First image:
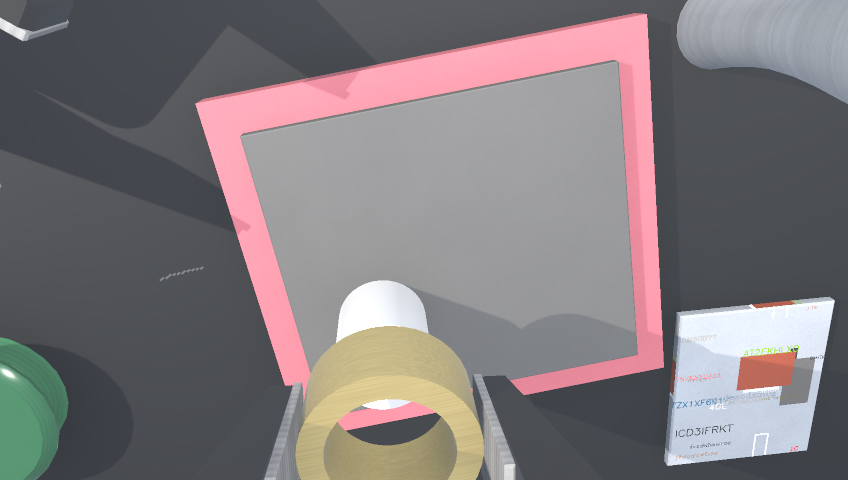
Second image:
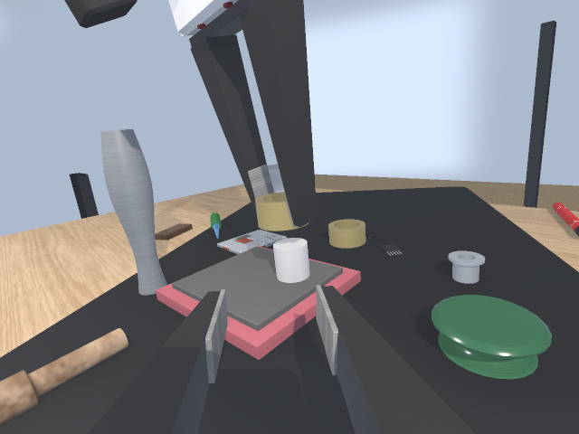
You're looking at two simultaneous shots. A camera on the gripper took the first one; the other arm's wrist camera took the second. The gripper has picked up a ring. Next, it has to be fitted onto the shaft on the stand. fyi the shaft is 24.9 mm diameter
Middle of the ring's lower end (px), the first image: [388, 397]
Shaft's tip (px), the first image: [383, 367]
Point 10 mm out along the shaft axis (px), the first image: [384, 391]
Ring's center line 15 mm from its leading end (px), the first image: [390, 441]
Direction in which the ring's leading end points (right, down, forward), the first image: [-0.07, -0.36, 0.93]
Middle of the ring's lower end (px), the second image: [284, 223]
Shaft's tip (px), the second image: [290, 243]
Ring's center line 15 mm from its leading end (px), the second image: [282, 202]
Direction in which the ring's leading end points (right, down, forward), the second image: [0.10, 0.96, 0.26]
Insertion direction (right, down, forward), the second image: [0.10, 0.96, 0.26]
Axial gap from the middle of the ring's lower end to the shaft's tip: 16.0 mm
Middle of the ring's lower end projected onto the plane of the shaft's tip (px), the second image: [286, 244]
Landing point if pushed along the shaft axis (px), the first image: [387, 359]

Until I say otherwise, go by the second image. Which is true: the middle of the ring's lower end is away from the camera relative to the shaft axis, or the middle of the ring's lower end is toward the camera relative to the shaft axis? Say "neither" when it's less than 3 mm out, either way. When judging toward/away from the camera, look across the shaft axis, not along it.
neither

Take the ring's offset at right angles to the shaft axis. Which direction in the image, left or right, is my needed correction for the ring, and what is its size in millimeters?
Right, 2.5 mm

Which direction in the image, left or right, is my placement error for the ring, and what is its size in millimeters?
Left, 2.5 mm
